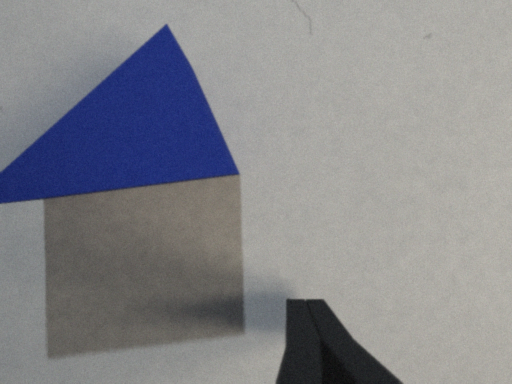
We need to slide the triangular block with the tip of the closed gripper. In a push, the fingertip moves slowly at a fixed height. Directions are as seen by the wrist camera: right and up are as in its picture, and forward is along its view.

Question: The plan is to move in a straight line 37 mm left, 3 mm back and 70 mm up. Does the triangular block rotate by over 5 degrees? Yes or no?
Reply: Yes

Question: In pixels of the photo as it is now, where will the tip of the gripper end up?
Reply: (188, 105)

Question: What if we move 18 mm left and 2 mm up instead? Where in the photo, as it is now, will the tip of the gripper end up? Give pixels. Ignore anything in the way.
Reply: (247, 319)

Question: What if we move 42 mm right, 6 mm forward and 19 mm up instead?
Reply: (424, 261)
